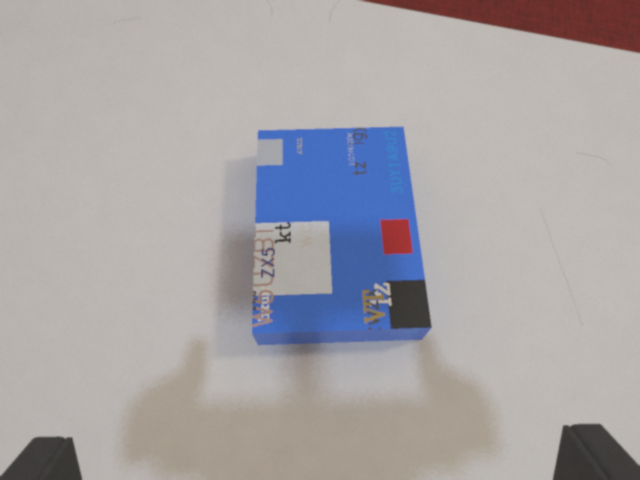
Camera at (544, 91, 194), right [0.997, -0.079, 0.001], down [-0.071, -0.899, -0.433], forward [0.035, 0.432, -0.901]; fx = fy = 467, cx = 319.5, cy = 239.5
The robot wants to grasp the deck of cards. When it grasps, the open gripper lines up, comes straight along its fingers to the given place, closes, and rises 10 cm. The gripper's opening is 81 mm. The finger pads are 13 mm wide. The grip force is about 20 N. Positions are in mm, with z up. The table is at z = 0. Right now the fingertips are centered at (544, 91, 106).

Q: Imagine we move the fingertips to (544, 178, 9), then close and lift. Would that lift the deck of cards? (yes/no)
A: no
